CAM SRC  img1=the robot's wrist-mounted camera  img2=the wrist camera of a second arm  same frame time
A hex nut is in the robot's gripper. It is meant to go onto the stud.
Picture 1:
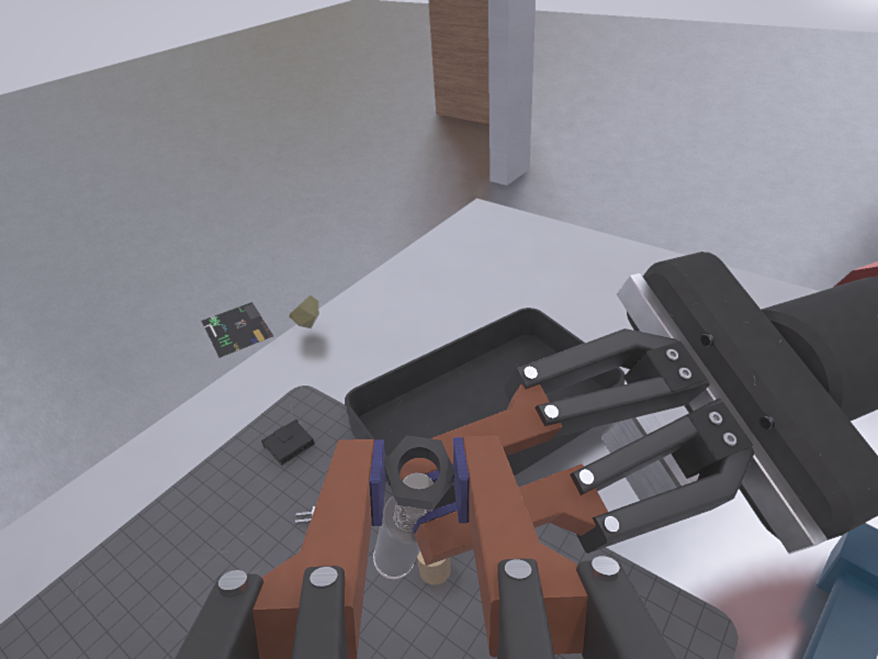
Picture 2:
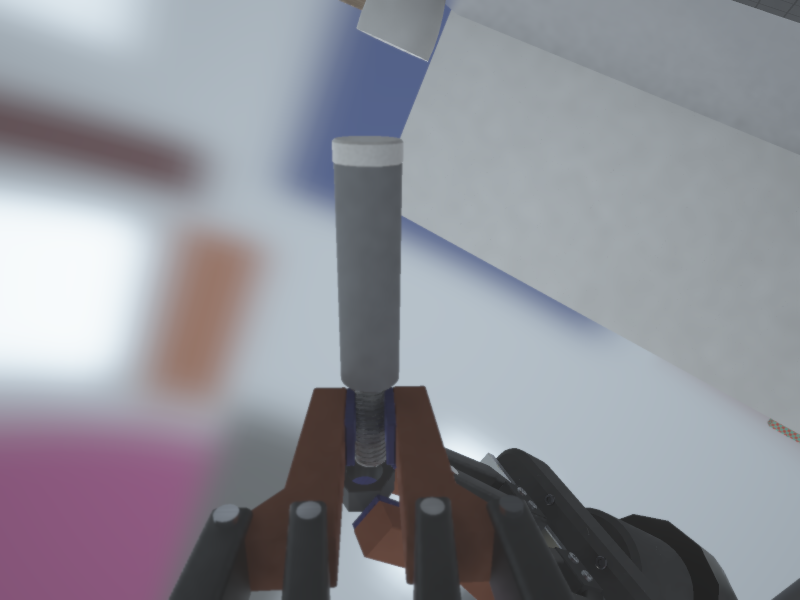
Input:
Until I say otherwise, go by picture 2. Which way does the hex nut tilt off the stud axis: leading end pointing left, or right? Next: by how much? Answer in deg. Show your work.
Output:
Leading end at (364, 470)
10 mm back along its center line: (364, 493)
If it were straight, that would be at (365, 496)
The difference has a component of 0.7 px left
At about 3.24 px/mm, that's 0.7 / 3.24 = 0.2 mm
Its tail end leans asin(0.2 / 10) = 1° that way, so its leading end points right
Answer: 1 degree right
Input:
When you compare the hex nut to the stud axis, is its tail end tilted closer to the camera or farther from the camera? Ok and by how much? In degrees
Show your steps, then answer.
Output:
Leading end at (364, 470)
10 mm back along its center line: (364, 493)
If it were straight, that would be at (365, 496)
The difference has a component of 2.7 px farther from the camera
At about 2.34 px/mm, that's 2.7 / 2.34 = 1.2 mm
Its tail end leans asin(1.2 / 10) = 7° that way, so its leading end points closer to the camera
Answer: 7 degrees farther
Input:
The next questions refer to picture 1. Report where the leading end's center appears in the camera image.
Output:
(419, 477)
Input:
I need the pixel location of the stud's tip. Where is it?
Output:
(418, 489)
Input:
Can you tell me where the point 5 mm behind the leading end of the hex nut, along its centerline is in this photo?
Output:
(419, 471)
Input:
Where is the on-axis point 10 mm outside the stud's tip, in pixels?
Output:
(422, 478)
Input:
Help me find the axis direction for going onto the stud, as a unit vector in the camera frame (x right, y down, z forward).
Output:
[-0.14, 0.53, 0.83]
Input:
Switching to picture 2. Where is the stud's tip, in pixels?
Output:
(370, 456)
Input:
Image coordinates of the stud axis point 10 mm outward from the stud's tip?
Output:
(371, 483)
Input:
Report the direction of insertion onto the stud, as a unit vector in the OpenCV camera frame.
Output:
[0.01, -0.93, -0.38]
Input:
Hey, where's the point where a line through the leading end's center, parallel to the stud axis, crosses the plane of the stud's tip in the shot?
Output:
(364, 458)
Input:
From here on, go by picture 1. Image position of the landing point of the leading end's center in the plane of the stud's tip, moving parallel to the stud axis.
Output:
(417, 482)
